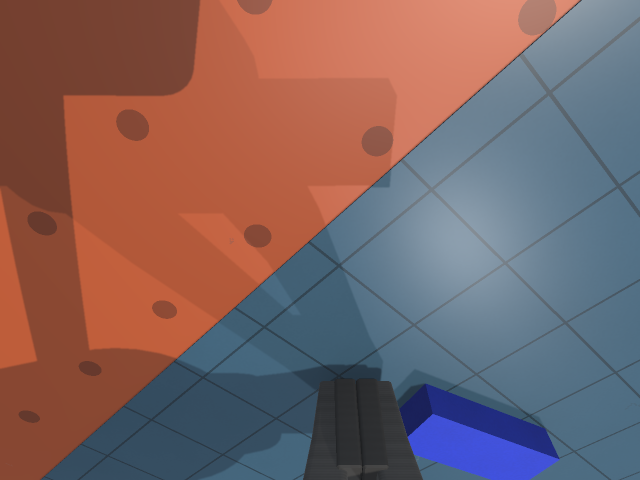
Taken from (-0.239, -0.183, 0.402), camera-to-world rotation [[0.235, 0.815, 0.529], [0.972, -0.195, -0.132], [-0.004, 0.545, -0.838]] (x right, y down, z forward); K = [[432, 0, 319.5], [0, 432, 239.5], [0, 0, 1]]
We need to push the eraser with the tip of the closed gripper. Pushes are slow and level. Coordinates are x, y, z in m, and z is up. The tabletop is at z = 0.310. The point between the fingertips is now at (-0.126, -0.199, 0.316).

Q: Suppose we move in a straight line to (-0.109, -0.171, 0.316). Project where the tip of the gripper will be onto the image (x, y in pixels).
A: (450, 415)

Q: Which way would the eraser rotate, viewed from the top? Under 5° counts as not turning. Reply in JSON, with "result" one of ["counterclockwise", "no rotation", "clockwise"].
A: {"result": "clockwise"}

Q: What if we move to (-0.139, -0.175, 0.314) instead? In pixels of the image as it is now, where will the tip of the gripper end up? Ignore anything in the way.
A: (425, 349)

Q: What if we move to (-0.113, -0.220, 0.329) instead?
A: (298, 469)
